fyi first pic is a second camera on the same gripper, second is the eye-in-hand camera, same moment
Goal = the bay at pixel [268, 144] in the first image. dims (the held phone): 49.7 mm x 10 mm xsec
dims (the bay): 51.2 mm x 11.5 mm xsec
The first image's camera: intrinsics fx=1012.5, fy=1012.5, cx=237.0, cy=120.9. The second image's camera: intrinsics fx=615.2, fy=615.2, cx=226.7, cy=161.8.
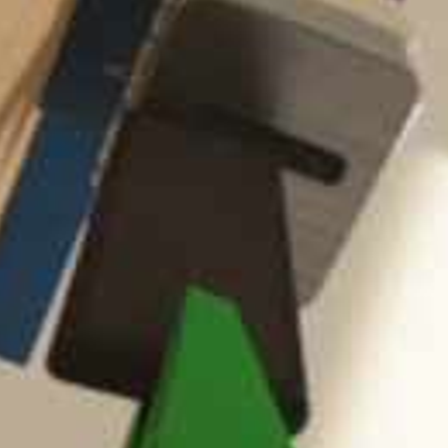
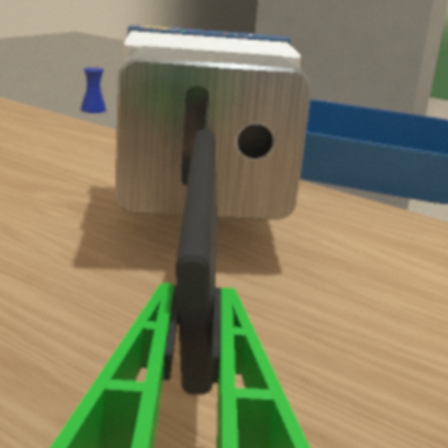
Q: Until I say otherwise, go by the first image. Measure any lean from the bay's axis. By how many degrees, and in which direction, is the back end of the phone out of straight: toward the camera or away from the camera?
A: 3.6°, toward the camera
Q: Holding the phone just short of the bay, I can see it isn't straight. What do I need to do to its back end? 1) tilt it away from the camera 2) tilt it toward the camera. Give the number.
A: 1
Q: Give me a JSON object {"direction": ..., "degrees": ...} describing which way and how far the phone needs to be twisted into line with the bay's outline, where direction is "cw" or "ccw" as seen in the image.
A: {"direction": "cw", "degrees": 5.7}
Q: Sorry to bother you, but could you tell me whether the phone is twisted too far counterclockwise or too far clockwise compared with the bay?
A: Counterclockwise
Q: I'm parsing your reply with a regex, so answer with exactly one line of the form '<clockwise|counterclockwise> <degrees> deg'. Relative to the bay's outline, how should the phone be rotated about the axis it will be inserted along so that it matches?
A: clockwise 5.7 deg
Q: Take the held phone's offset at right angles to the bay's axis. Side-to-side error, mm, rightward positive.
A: -21 mm
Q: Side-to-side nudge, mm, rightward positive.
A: 21 mm
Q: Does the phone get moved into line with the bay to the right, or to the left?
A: right
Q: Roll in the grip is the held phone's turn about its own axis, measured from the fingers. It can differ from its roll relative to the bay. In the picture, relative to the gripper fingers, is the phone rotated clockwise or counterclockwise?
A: It's rotated counterclockwise.
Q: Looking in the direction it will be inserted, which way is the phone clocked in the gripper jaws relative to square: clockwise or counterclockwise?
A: Counterclockwise
